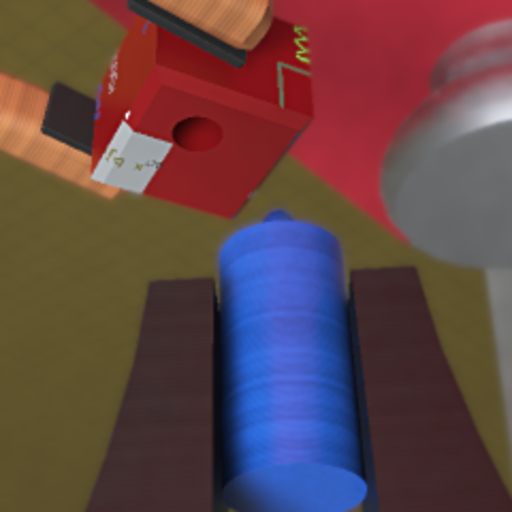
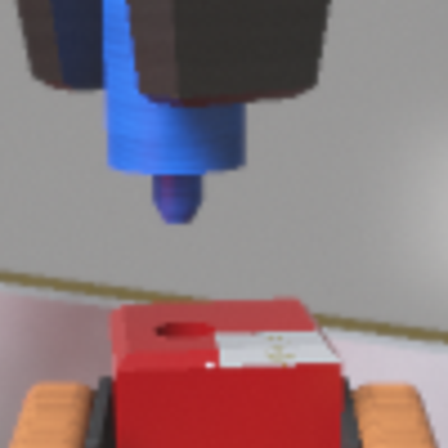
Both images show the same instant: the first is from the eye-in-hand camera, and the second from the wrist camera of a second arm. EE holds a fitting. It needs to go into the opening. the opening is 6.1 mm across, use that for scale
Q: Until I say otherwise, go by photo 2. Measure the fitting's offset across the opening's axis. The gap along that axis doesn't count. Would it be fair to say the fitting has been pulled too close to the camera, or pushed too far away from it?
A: pushed
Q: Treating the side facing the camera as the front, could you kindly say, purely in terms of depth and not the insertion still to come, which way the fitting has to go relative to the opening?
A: Toward the front
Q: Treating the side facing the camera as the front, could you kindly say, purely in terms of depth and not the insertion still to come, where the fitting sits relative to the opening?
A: Behind it
